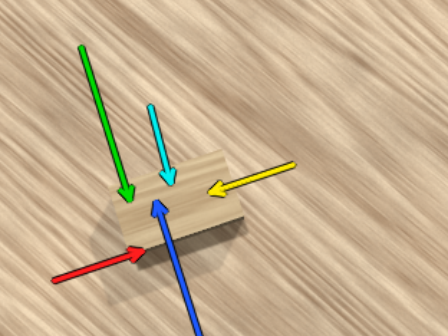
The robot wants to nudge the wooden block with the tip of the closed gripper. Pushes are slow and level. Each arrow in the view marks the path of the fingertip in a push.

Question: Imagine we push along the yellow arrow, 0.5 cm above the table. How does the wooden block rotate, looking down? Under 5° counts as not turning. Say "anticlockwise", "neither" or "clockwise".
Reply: neither
